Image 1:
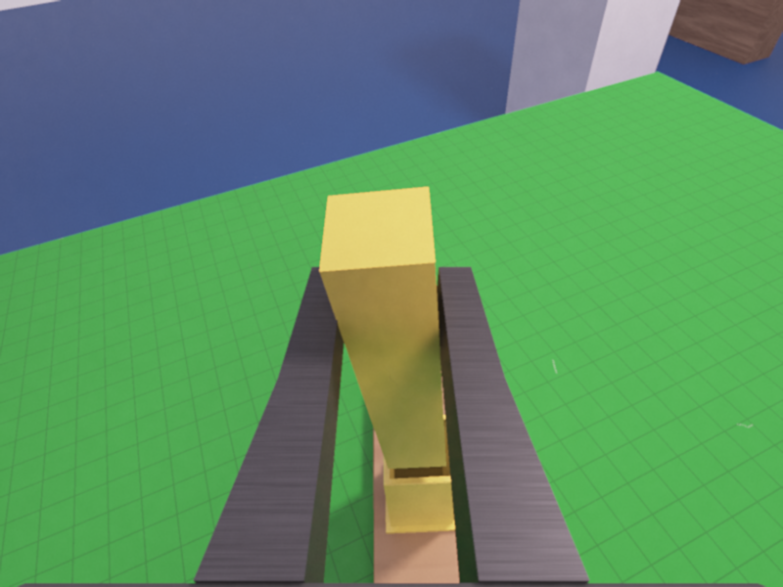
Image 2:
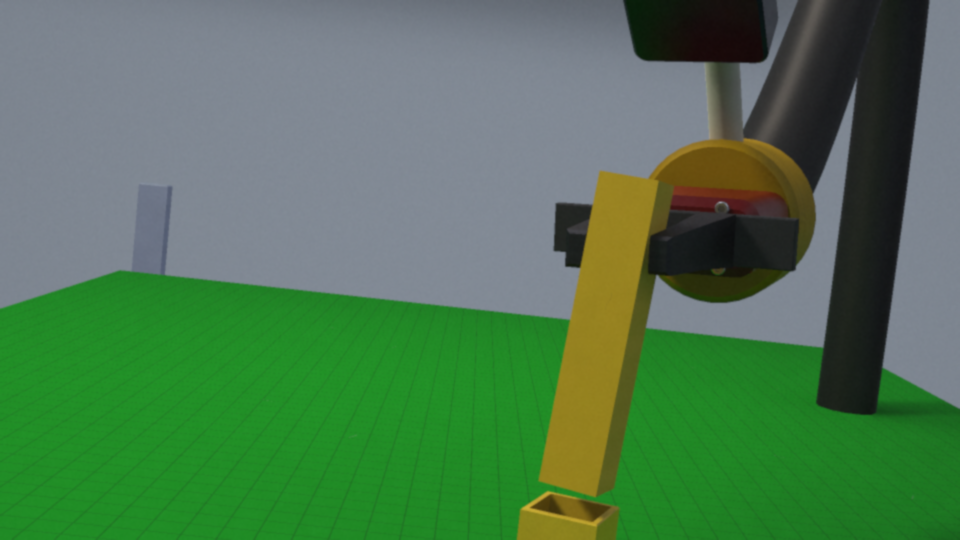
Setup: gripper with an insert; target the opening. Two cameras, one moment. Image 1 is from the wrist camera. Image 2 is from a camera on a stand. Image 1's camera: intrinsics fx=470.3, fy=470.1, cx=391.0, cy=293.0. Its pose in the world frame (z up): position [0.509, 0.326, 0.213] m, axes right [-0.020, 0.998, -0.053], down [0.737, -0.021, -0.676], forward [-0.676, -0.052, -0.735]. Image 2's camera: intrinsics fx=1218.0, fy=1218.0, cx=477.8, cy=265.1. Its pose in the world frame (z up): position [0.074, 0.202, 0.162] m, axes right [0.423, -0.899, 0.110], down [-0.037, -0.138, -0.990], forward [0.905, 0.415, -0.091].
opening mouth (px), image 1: [418, 447]
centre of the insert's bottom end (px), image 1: [415, 439]
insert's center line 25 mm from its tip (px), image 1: [410, 407]
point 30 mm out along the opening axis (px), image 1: [417, 405]
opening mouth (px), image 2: [571, 507]
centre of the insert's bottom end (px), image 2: [576, 484]
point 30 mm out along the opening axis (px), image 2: [582, 415]
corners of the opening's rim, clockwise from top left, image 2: [529, 507], [550, 493], [611, 506], [592, 522]
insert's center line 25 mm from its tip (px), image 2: [591, 408]
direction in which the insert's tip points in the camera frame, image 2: [-0.19, 0.98, 0.05]
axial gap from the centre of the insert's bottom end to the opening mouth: 7.6 mm
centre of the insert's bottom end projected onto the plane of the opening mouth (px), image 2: [573, 507]
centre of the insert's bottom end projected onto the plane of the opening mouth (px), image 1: [416, 448]

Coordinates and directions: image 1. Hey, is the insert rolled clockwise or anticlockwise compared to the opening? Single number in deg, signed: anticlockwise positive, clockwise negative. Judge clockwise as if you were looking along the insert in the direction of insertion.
-1.4

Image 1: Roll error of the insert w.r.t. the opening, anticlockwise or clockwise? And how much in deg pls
1.4° clockwise

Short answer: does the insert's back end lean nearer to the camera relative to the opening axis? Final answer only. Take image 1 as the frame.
yes

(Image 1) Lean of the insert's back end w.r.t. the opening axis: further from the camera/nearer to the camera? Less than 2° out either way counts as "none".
nearer

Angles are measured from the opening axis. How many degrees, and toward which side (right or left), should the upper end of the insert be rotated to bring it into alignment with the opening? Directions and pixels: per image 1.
3.2° to the right

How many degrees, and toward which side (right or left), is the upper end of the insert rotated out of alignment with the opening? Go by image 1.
3.2° to the left
